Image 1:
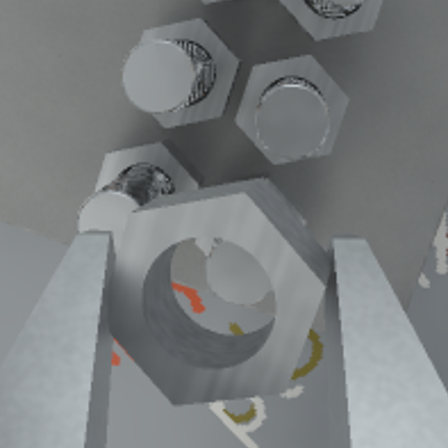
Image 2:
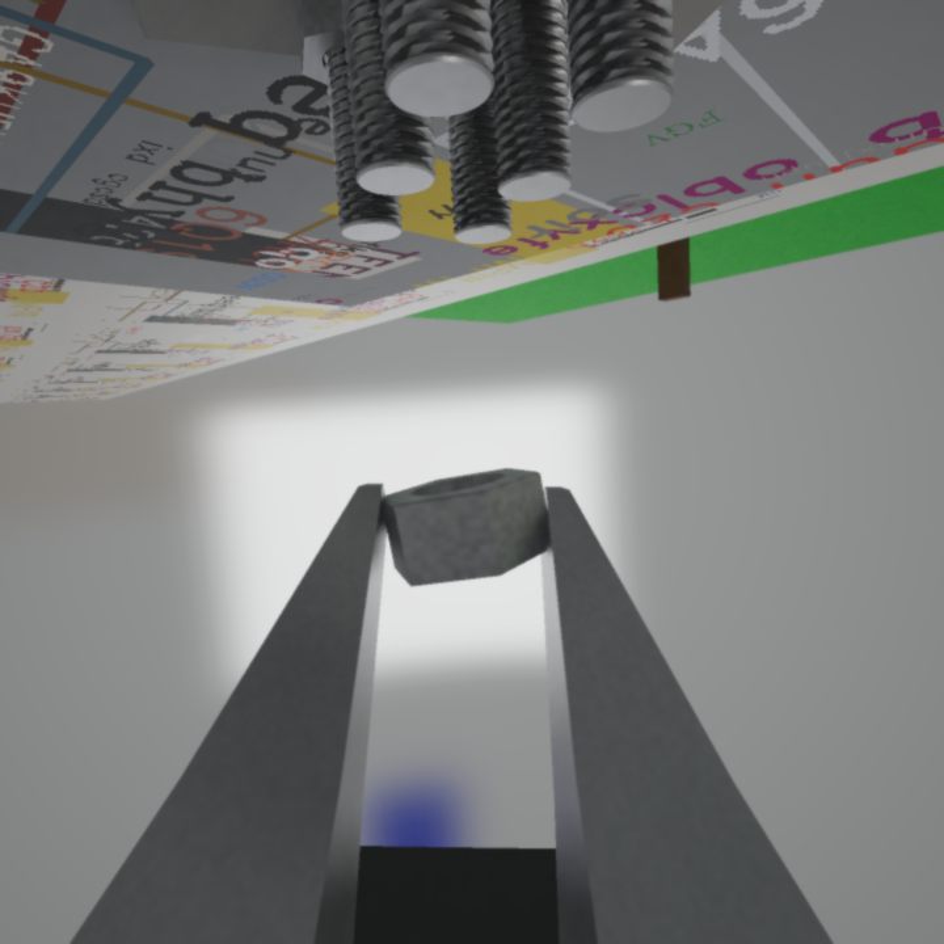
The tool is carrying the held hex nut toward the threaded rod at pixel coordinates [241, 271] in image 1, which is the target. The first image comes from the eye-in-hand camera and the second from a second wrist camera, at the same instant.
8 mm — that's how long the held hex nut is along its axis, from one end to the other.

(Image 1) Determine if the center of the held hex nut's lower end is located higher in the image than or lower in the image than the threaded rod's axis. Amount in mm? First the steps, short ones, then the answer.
Leading end at (229, 276), threaded rod at (241, 271)
Gap along the axis ≈ 36.0 mm
Pushed straight on, it lands at (250, 203)
Its miss has a component of 68.2 px toward the top of the picture
Scale that way ≈ 7.47 px/mm
Offset = 68.2 / 7.47 = 9.1 mm
Answer: 9.1 mm higher
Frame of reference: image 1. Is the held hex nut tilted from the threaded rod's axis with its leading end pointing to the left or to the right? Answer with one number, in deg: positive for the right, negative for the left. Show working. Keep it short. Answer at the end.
Leading end at (229, 276)
10 mm back along its center line: (203, 310)
If it were straight, that would be at (219, 311)
The difference has a component of 16.6 px to the left
At about 13.23 px/mm, that's 16.6 / 13.23 = 1.3 mm
Its rear end leans asin(1.3 / 10) = 7° that way, so its leading end points to the right
Answer: 7
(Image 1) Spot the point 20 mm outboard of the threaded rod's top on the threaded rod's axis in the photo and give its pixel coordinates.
(230, 318)
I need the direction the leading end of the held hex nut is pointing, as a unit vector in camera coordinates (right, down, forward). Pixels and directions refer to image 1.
[0.20, -0.18, 0.96]
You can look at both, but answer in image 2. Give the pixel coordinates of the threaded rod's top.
(440, 91)
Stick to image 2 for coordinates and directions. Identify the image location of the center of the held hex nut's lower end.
(457, 484)
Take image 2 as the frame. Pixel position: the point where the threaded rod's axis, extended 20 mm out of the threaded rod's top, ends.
(455, 322)
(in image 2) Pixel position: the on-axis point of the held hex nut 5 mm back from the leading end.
(465, 527)
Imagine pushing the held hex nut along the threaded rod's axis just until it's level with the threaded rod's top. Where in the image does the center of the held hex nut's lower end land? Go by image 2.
(434, 139)
